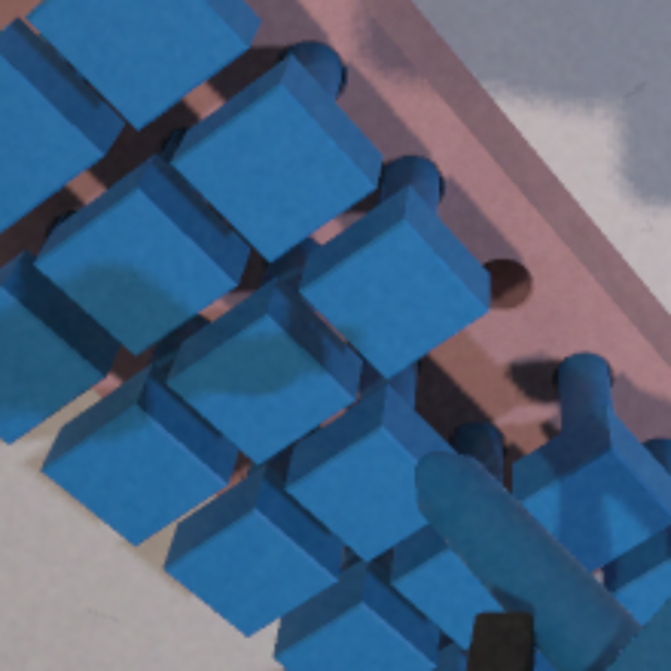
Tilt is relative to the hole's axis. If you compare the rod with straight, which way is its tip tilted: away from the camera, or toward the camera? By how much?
Away from the camera, 8 degrees

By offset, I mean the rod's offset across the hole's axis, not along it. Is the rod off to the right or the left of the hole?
It's off to the left.

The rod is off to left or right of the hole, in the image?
Left

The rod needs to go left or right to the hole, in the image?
Right

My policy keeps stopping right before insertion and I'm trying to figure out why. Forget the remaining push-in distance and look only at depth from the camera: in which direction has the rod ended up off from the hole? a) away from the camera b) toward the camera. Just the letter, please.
b

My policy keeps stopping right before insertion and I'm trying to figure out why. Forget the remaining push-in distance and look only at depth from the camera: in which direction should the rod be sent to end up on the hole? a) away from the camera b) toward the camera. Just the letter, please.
a

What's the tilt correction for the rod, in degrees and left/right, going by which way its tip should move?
27° right
